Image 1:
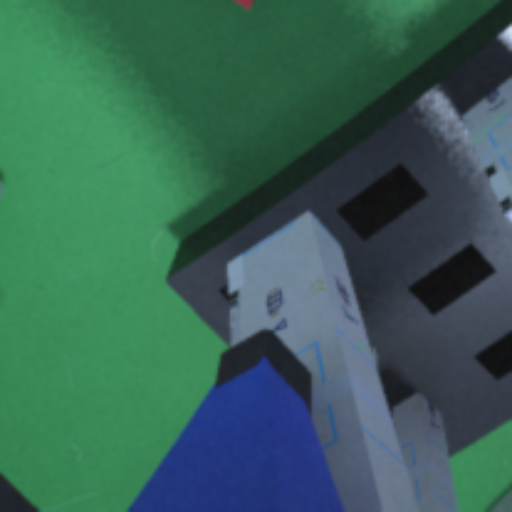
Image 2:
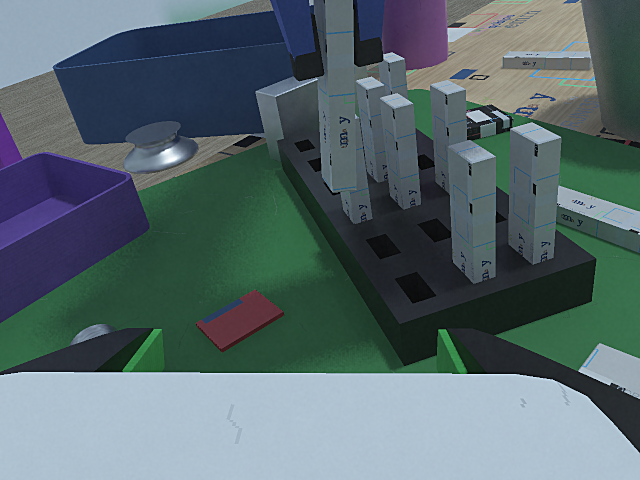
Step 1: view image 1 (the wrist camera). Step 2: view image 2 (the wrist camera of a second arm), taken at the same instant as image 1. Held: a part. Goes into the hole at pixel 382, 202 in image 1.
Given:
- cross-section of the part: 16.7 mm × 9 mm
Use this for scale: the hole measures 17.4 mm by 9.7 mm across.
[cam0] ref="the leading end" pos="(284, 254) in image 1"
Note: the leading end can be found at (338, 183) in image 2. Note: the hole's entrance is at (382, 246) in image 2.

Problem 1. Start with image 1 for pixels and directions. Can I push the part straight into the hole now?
Not yet. Swing the part's tail end 7° left and 4° to the near side, pivoting on its leading end. Turn it 3° counterclockwise, as seen from its tail end. Move the part 18 mm right and 8 mm to the far side. Then push it straight in.

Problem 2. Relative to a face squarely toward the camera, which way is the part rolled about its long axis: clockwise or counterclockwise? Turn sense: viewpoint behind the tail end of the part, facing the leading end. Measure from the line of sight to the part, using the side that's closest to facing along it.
counterclockwise
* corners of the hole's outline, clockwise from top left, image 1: (335, 210), (400, 162), (429, 194), (363, 241)
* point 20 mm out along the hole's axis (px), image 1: (387, 243)
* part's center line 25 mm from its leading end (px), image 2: (336, 118)
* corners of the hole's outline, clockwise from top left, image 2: (365, 239), (385, 233), (401, 252), (379, 259)
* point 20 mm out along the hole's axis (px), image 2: (377, 206)
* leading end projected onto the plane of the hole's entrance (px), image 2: (352, 269)
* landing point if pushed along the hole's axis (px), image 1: (294, 170)

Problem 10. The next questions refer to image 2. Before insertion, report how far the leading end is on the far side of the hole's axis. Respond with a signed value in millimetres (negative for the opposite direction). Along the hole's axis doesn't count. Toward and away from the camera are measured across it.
-14

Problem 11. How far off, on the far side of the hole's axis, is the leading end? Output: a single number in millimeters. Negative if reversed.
-14
